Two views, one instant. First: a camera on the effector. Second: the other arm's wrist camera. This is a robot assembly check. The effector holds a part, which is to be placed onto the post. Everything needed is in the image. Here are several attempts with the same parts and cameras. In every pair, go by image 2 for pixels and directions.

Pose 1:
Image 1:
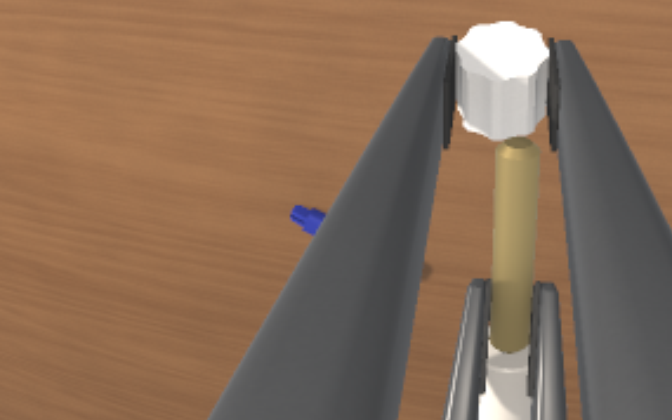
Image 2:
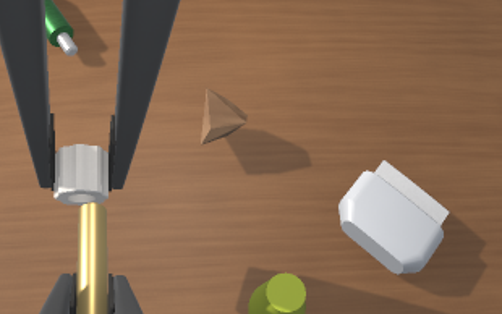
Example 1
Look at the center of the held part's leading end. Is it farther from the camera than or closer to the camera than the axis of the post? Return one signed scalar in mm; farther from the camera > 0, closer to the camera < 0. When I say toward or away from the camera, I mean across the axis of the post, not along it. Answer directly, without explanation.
+2.7

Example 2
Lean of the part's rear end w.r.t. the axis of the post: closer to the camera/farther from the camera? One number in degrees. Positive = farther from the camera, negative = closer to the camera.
-20.3

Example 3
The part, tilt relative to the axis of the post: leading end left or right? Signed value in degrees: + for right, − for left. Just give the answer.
+0.5

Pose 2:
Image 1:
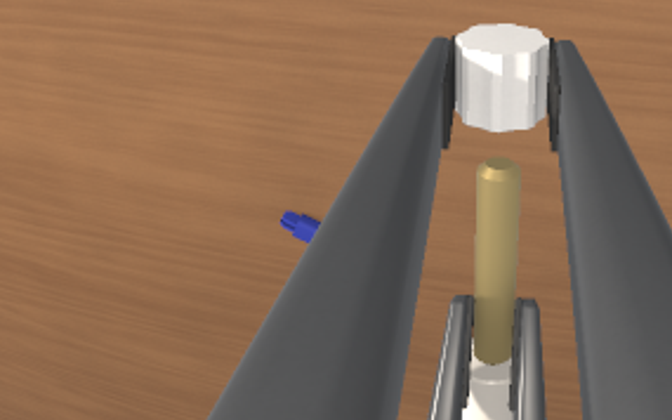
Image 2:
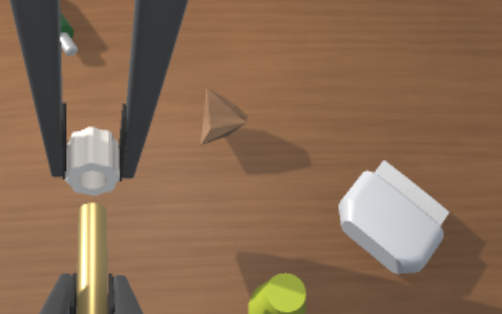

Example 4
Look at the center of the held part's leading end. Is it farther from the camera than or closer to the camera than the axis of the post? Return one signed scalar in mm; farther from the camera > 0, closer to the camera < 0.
0.0

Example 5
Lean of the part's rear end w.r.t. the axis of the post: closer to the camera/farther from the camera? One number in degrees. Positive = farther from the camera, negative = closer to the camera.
0.0

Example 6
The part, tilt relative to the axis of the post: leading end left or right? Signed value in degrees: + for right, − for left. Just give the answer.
0.0

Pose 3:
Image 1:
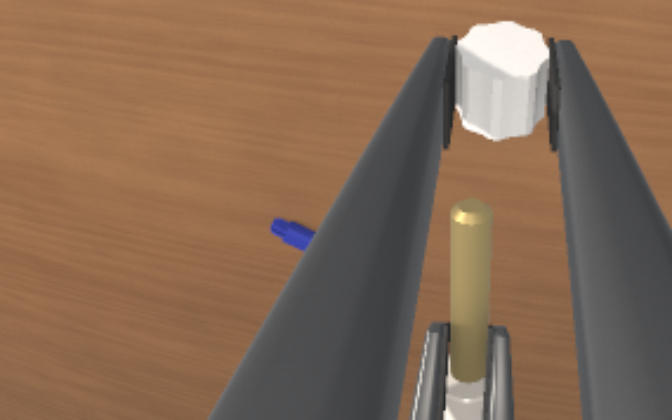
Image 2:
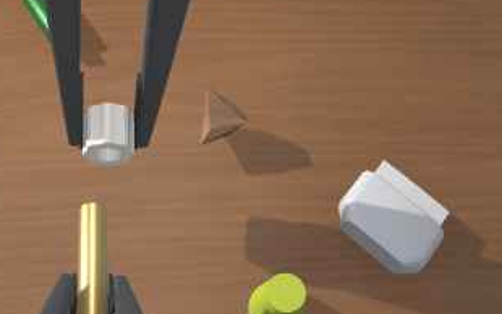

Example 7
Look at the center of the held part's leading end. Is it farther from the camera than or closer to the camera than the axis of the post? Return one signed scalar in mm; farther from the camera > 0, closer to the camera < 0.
+0.9

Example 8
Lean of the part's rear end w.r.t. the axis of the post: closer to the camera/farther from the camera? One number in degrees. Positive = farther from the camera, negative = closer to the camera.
-13.8

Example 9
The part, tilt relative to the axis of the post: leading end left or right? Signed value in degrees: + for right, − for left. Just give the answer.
-1.4

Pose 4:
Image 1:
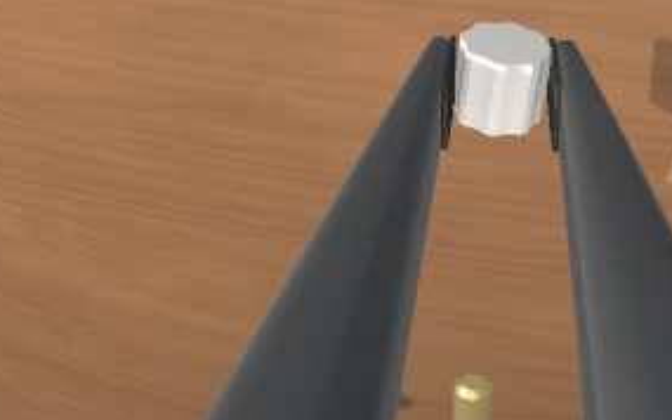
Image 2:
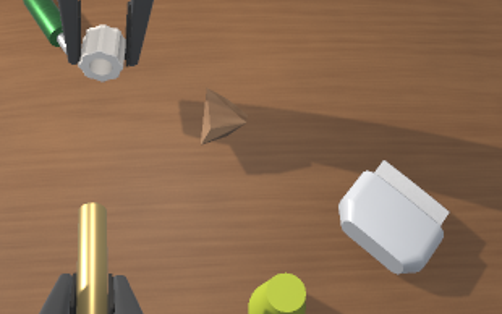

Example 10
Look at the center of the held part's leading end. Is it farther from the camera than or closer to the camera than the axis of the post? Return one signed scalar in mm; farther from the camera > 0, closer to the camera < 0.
+2.4

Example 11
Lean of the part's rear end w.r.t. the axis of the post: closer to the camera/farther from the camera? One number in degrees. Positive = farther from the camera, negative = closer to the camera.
-5.3

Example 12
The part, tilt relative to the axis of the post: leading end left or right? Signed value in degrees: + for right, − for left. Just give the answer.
-6.9
